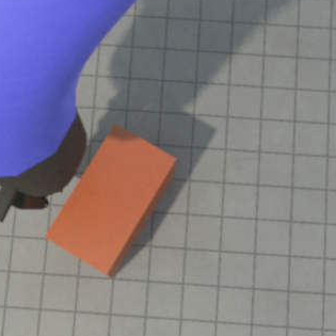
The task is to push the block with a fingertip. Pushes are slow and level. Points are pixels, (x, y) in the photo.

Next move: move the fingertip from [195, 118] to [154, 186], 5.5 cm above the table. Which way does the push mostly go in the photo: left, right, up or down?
down

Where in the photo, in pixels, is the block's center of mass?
[113, 204]

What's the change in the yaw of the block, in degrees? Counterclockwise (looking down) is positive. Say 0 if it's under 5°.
-14
